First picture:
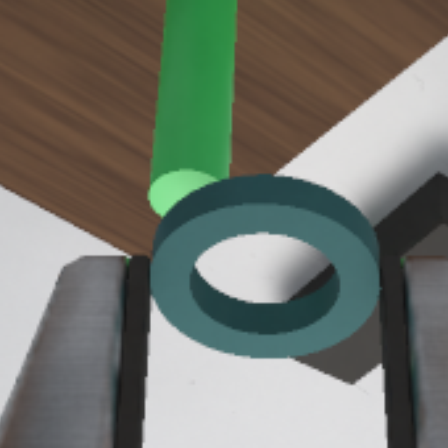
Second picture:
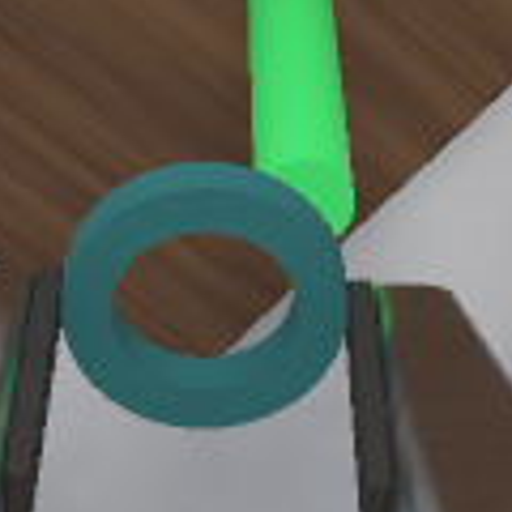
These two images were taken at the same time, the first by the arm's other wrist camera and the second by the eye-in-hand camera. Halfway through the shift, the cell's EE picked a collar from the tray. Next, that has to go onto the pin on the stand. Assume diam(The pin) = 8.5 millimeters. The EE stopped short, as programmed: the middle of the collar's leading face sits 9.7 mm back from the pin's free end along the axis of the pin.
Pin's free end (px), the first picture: (188, 197)
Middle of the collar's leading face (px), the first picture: (266, 254)
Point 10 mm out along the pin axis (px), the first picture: (183, 268)
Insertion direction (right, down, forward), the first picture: [0.00, -0.78, 0.62]
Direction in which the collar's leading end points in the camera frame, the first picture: [0.02, -0.76, 0.65]
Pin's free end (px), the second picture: (304, 204)
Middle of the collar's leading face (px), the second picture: (204, 281)
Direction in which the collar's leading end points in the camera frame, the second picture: [-0.01, -0.42, 0.91]
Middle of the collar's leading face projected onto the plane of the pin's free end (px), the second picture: (204, 222)
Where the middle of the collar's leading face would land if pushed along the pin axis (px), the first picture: (267, 186)

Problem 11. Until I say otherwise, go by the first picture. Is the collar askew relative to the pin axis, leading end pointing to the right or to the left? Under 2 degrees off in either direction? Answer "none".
none

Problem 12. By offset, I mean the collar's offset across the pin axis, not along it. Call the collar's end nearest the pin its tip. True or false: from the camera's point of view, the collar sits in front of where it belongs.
True

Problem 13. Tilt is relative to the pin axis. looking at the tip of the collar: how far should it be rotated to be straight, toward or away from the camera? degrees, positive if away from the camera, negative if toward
-2°
